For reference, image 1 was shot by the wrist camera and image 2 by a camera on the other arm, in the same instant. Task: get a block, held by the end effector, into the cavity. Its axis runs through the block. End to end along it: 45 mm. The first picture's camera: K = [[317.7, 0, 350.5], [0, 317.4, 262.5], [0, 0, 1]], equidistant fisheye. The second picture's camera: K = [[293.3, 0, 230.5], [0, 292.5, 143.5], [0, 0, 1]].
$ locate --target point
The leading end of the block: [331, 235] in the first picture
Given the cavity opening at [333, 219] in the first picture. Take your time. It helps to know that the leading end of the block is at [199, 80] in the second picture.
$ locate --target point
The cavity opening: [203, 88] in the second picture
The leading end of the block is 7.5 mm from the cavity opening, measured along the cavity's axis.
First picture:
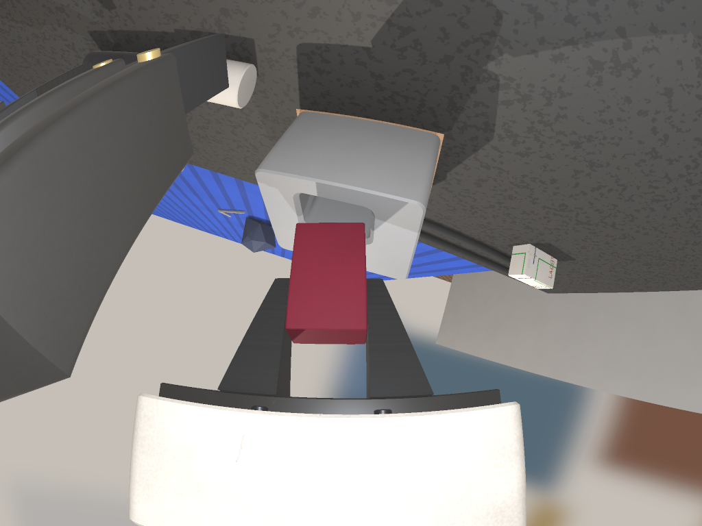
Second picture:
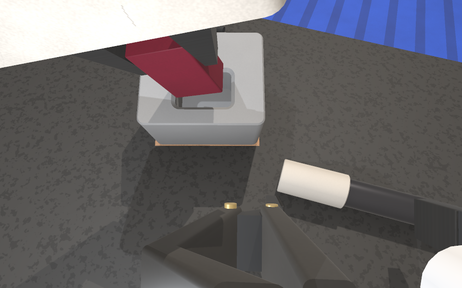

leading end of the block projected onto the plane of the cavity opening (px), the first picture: [337, 222]
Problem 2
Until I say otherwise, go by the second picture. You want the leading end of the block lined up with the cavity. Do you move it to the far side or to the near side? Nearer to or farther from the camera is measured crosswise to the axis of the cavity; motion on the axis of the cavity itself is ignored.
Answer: near side
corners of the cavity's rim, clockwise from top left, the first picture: [296, 194], [370, 211], [368, 243], [303, 226]
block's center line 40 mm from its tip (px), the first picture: [327, 324]
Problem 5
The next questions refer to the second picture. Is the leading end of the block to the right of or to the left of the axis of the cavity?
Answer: left
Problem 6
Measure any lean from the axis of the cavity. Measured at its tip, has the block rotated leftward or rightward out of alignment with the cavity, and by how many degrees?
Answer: Rightward, 17°
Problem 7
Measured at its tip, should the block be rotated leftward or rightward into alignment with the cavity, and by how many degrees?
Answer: Leftward, 17°
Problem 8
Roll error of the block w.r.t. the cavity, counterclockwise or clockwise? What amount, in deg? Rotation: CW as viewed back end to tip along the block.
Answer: clockwise, 1 deg
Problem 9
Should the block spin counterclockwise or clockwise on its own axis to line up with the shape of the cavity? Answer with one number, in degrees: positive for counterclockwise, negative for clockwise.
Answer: 1
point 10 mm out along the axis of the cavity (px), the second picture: [201, 80]
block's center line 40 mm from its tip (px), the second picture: [161, 40]
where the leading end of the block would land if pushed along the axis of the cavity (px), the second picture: [200, 86]
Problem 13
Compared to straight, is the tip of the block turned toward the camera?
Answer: Yes
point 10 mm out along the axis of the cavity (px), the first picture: [325, 237]
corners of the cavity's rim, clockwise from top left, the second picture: [176, 70], [231, 70], [231, 106], [174, 105]
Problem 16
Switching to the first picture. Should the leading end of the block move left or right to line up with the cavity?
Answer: left
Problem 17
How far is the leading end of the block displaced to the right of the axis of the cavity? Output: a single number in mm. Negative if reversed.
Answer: 2
